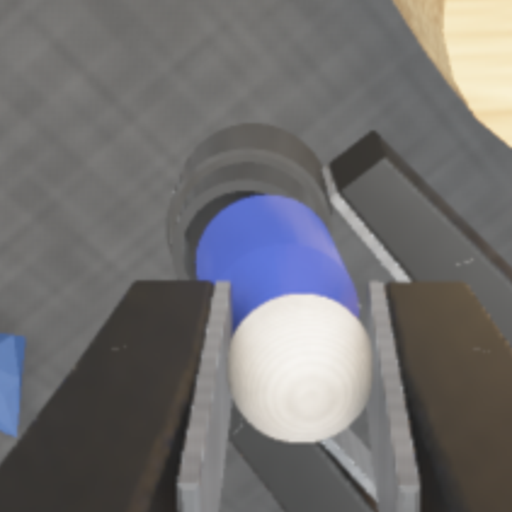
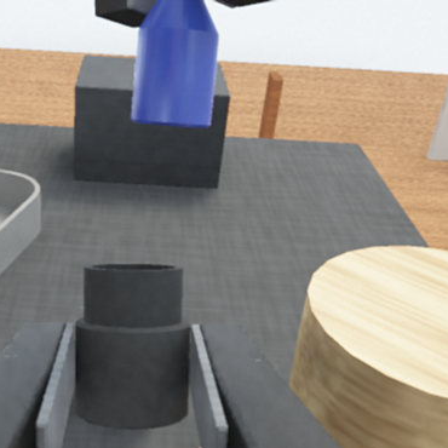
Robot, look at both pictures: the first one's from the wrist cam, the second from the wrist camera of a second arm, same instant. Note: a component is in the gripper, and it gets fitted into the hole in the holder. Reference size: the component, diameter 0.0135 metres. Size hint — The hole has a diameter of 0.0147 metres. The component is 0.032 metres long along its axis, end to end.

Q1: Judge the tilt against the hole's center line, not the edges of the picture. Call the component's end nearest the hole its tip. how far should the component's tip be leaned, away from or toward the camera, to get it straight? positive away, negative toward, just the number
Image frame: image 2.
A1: -8°
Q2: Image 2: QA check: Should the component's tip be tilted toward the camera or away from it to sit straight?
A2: The tip should be tilted 8° toward the camera.
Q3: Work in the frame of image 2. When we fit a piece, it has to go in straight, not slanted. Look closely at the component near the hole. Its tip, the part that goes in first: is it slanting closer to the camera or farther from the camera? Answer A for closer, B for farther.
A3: B
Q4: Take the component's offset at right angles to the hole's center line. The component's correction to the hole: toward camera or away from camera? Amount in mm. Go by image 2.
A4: Toward camera, 3.3 mm.
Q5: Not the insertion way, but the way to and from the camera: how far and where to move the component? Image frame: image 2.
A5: 3.3 mm closer to the camera
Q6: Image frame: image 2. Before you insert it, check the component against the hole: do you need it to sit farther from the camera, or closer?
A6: Closer
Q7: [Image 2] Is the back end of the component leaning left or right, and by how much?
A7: Right, 4°
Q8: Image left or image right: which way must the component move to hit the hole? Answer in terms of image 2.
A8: Image left
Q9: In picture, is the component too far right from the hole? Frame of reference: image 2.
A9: Yes
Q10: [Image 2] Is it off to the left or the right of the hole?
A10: right
